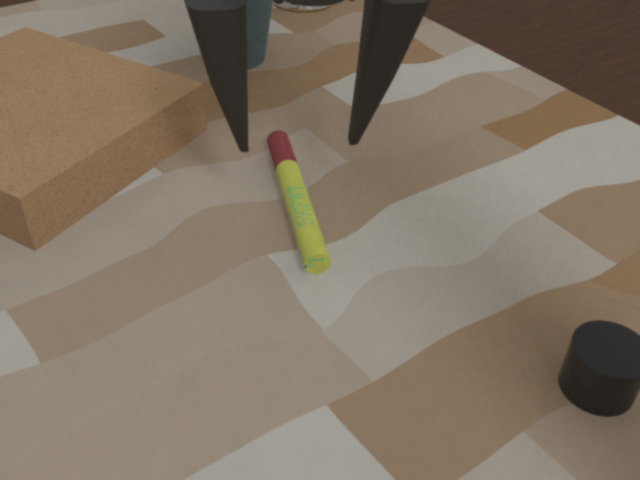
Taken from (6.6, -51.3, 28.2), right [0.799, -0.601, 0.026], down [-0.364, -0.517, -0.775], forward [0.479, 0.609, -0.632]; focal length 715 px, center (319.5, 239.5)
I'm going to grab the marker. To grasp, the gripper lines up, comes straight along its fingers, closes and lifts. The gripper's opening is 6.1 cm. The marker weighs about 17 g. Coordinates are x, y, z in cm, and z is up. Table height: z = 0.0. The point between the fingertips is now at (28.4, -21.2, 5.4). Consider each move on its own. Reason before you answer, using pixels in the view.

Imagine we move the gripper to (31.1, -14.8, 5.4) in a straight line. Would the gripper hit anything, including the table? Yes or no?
Path of the gripper's tip: (298, 144) to (276, 91)
Height above the table: 5.4 cm to 5.4 cm
Nothing is in the way.
Answer: No

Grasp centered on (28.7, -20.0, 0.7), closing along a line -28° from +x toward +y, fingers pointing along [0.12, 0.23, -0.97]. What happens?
Open fingertips: (244, 199) and (336, 193)
Their height above the table: 0.7 cm
Way in: clear.
The fingers overlap it by 1.1 cm from their tips.
Width at the pads: 1.5 cm
Once gripped, the pads press on it head-on.
Weight: about 17 g
Center of mass: (295, 194)
The pads can hold that.
Answer: It's held firmly, and lifts cleanly.

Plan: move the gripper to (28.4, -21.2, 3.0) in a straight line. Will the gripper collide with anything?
Path of the gripper's tip: (298, 144) to (298, 176)
Height above the table: 5.4 cm to 3.0 cm
Nothing is in the way.
Answer: No
